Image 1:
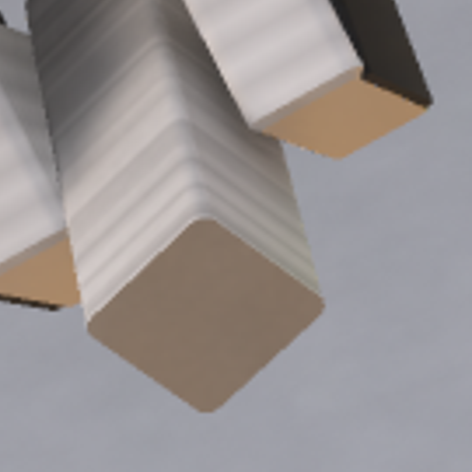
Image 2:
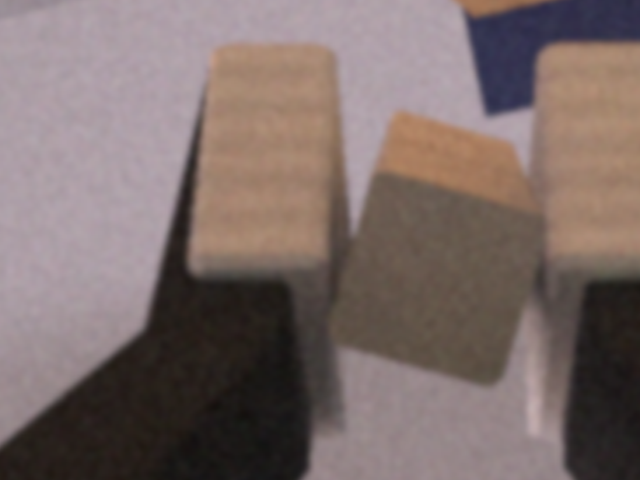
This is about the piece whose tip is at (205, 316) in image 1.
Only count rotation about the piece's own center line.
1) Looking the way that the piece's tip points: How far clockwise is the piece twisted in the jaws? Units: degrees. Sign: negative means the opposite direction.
+16
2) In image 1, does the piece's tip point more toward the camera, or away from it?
toward
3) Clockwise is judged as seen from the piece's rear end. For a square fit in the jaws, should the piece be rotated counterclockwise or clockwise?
counterclockwise
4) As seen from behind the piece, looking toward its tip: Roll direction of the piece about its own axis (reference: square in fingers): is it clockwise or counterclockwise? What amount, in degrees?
clockwise, 16°
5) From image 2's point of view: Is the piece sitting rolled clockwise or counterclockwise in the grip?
clockwise
